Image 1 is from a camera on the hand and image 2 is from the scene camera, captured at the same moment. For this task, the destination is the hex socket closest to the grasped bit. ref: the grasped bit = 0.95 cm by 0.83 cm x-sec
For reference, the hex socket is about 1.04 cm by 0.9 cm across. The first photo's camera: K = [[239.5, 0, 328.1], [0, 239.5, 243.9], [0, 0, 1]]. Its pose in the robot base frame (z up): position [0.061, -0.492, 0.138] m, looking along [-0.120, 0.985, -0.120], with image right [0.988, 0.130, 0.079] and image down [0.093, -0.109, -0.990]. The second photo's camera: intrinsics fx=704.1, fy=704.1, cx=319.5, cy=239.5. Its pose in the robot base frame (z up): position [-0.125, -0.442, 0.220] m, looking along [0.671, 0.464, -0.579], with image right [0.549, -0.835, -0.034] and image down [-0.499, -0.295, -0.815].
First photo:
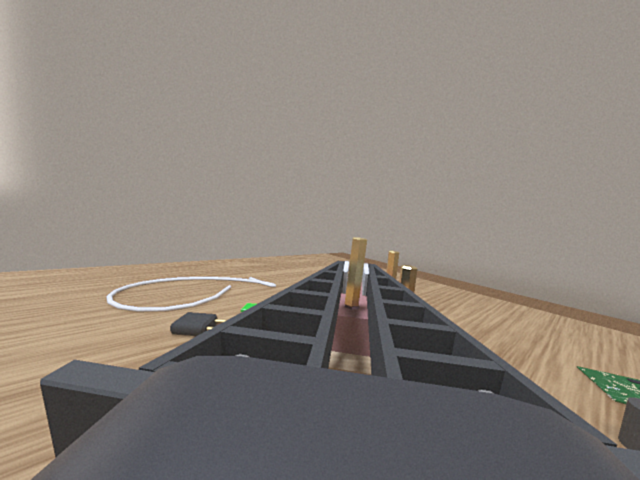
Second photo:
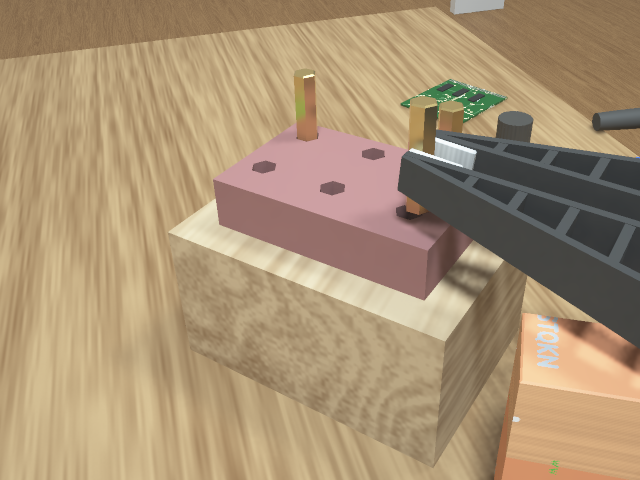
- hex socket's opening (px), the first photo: (352, 306)
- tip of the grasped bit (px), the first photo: (351, 304)
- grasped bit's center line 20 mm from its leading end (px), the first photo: (355, 271)
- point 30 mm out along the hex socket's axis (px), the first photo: (356, 257)
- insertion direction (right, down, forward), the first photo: [-0.08, 0.99, 0.12]
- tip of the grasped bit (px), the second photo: (417, 209)
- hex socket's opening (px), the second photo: (409, 211)
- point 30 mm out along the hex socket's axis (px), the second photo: (412, 134)
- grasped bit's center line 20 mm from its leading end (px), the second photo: (420, 156)
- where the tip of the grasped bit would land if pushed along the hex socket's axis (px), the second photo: (417, 215)
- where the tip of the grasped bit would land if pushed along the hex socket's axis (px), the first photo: (351, 308)
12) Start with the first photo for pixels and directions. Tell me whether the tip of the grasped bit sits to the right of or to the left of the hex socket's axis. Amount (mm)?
1 mm left
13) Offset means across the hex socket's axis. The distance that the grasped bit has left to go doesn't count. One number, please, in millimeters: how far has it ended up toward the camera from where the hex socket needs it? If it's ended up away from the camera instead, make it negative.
+4 mm
